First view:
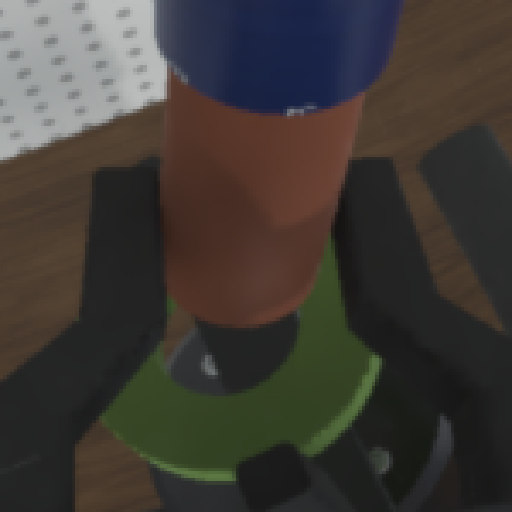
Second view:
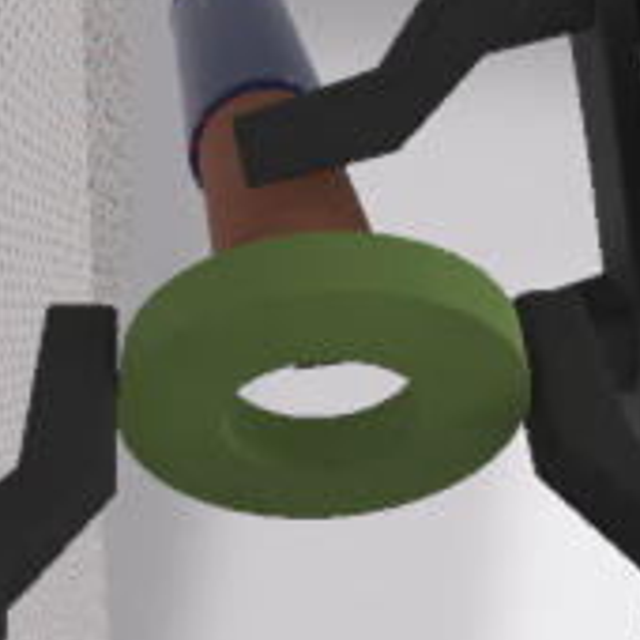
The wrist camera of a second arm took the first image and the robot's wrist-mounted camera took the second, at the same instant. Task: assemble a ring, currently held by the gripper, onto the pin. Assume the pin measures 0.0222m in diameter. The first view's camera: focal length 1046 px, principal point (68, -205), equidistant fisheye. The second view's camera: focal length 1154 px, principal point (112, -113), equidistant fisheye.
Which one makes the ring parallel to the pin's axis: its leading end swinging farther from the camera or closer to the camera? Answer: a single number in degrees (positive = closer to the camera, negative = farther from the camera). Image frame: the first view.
-14

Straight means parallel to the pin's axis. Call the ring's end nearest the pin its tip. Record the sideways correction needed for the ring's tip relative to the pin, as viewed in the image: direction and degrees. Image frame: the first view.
Right, 14°
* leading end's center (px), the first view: (223, 323)
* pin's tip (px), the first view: (237, 257)
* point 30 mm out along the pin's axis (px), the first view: (218, 359)
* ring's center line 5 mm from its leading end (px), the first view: (230, 333)
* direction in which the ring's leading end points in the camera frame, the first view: [-0.32, -0.72, -0.62]
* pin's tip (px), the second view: (302, 285)
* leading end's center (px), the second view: (321, 363)
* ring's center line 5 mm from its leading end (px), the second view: (323, 397)
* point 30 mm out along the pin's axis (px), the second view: (338, 422)
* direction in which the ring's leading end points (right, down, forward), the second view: [0.09, -0.50, 0.86]
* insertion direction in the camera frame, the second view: [0.01, -0.18, 0.98]
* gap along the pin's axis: 18.6 mm
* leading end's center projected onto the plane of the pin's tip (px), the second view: (300, 284)
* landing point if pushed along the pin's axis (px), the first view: (235, 256)

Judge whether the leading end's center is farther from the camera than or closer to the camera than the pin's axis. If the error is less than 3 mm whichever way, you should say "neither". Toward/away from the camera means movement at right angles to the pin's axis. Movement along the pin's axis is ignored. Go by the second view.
neither

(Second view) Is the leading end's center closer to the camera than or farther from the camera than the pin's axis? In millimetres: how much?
0.2 mm closer
